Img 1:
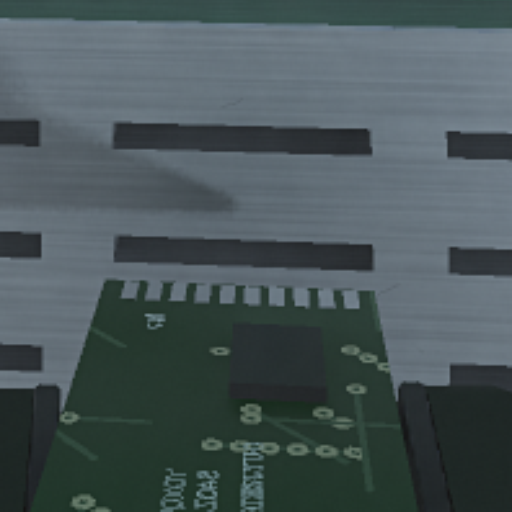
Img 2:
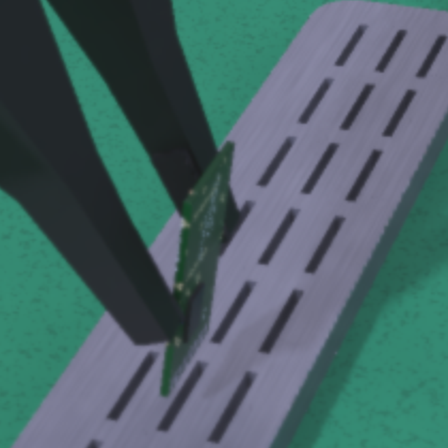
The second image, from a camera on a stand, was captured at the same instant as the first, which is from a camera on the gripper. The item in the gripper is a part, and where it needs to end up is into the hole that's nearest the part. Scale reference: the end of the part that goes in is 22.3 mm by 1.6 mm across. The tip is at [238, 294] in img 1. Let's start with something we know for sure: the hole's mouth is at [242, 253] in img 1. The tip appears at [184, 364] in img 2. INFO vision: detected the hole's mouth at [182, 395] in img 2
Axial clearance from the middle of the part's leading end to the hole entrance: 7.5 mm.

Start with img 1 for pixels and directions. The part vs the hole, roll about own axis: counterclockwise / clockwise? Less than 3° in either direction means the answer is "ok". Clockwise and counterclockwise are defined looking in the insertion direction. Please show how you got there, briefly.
Across its tip, its midline runs from [105, 288] to [374, 300]
Matched to the hole, that would run from [105, 288] to [374, 300]
So it's rolled about 0°
=> ok
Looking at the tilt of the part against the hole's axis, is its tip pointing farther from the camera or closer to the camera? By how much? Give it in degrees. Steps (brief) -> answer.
If it were straight, the part would be seen about 28° from end-on
It's seen about 21° from end-on
Its rear end leans 28 - 21 = 7° closer to the camera, so its tip points farther from the camera
=> 7° farther
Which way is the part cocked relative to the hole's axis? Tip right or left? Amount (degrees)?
1° right
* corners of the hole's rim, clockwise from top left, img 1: [113, 235], [372, 244], [373, 271], [113, 261]
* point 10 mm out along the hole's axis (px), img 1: [240, 314]
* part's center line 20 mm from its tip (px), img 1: [231, 414]
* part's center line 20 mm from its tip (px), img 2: [195, 278]
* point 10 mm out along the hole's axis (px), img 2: [182, 353]
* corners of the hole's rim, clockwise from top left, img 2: [197, 360], [209, 362], [167, 432], [155, 429]
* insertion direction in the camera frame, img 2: [0.07, 0.80, 0.60]
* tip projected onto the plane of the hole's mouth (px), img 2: [184, 395]
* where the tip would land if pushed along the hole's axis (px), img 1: [239, 249]
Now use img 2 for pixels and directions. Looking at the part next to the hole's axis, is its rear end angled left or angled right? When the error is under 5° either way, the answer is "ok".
right
